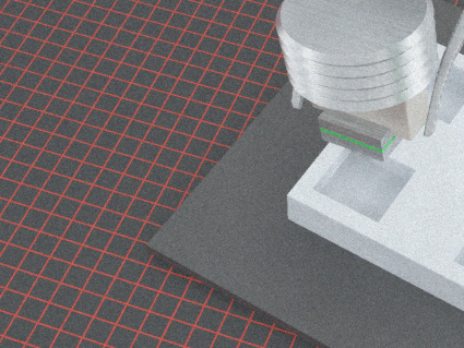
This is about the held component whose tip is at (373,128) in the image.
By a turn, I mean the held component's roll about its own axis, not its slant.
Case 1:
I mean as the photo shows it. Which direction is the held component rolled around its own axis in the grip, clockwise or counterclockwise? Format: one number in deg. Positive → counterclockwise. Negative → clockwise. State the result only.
-19
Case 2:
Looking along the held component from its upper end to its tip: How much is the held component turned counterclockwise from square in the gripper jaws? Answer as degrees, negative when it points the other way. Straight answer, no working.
-19
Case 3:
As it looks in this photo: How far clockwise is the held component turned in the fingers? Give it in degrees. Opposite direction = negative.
19
